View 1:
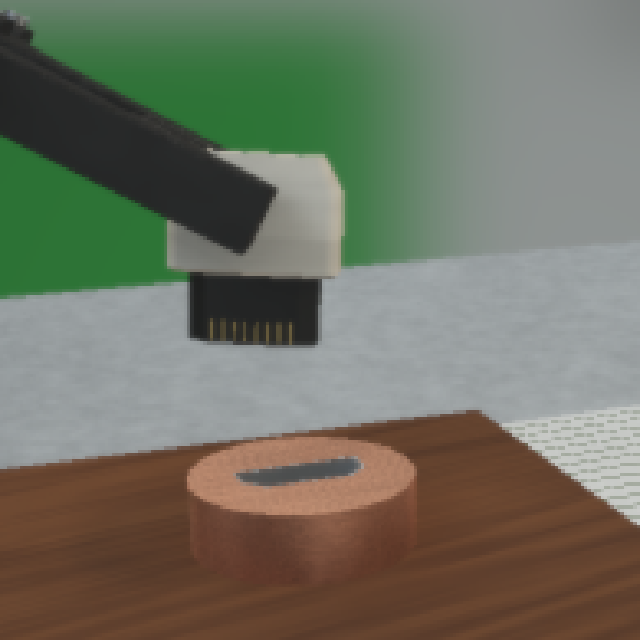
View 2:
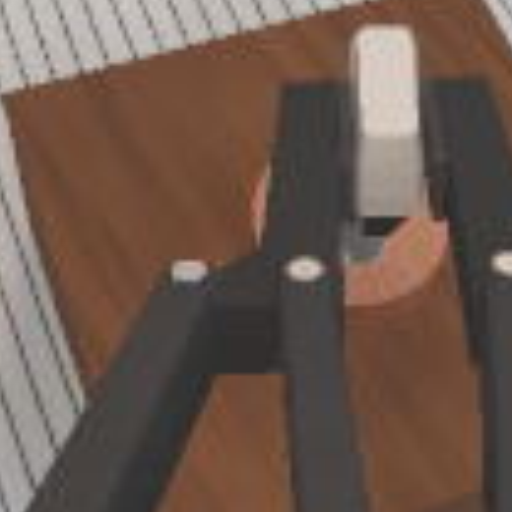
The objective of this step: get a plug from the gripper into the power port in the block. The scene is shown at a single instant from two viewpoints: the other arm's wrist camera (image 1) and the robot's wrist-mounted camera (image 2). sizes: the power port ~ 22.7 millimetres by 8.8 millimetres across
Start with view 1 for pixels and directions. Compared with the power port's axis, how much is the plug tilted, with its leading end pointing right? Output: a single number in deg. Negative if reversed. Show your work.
Leading end at [253, 341]
30 mm back along its center line: [257, 167]
If it were straight, that would be at [245, 168]
The difference has a component of 12.4 px right
At about 5.95 px/mm, that's 12.4 / 5.95 = 2.1 mm
Its upper end leans asin(2.1 / 30) = 4° that way, so its leading end points left
=> -4
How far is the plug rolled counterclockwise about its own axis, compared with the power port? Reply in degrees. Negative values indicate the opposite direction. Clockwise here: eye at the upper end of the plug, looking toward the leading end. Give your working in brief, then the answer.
Across its leading end, its midline runs from [189, 338] to [317, 344]
Matched to the power port, that would run from [189, 341] to [315, 341]
So it's rolled about 22° clockwise
=> -22
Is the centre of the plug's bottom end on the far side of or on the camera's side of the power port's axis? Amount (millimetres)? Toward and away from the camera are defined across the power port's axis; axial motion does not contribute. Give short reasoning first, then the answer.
View 1: leading end at [253, 341], power port at [302, 472]
View 2: leading end at [383, 185], power port at [351, 214]
Let g be the gap along the axis, d the offset away from view 1's camera, and s the offset to the right in view 1
s ≈ -7.6 mm
In view 1 it looks 23.4 mm out along the axis: 0.94 g + 0.34 d + 0.01 s = 23.4
In view 2 it looks 4.4 mm across the axis (right is positive): -0.94 d - 0.35 s = 4.4
Solving: g = 25.6 mm, d = -1.9 mm
=> 1.9 mm to the camera's side
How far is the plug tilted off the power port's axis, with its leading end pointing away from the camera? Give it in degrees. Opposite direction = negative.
-7
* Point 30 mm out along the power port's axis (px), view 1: [296, 313]
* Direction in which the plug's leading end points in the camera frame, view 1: [-0.06, 0.97, 0.22]
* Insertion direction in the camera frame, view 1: [0.00, 0.94, 0.34]
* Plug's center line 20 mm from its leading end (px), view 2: [385, 122]
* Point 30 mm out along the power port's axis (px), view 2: [371, 138]
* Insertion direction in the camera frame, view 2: [-0.12, 0.62, 0.78]
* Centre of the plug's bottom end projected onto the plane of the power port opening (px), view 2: [364, 246]
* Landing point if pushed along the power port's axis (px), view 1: [260, 478]
